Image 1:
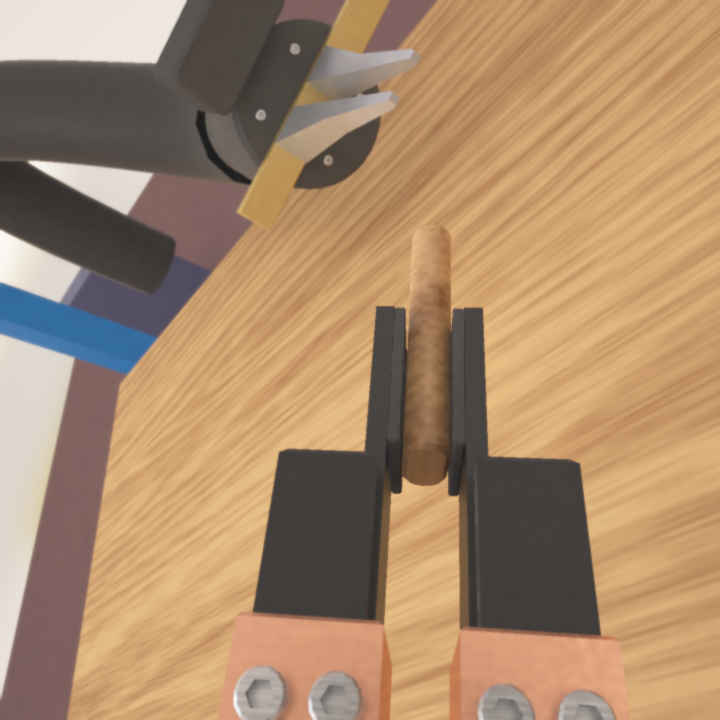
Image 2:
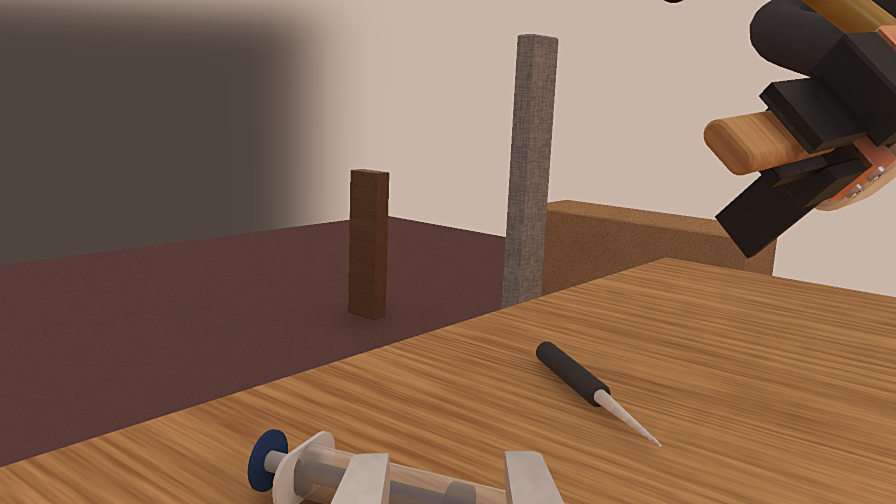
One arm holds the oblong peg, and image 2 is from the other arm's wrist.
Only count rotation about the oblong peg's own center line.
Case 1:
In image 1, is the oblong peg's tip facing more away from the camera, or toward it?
away
